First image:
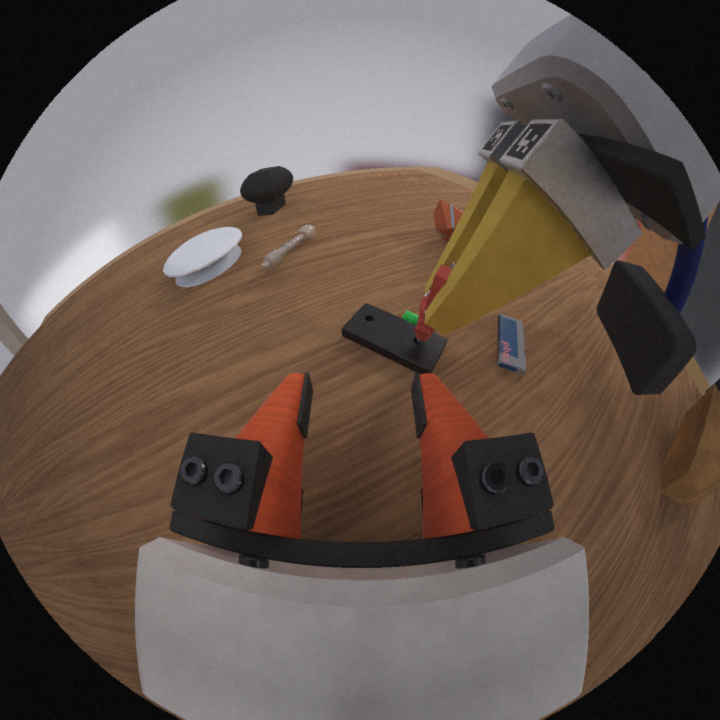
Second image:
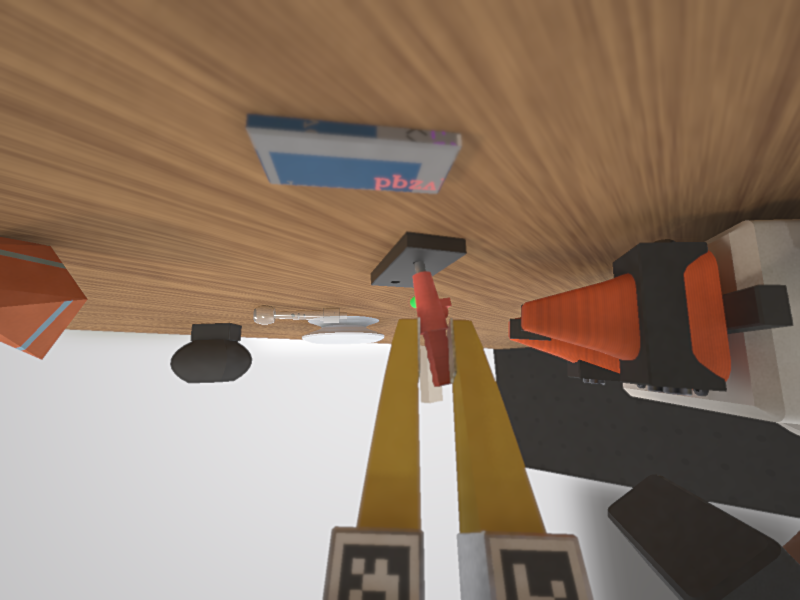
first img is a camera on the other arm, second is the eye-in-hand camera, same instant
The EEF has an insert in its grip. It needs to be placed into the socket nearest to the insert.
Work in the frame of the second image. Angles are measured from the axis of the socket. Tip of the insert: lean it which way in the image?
Right
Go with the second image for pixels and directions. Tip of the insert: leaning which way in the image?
Left
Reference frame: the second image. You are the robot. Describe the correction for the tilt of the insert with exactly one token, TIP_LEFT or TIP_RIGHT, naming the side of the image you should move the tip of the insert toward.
TIP_RIGHT
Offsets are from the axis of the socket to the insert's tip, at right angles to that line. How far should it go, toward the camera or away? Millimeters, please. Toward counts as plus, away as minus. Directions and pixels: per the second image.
-1 mm
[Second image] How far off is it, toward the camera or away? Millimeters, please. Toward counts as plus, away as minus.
+1 mm
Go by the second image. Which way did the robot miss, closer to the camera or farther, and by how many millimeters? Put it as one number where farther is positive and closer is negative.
-1 mm
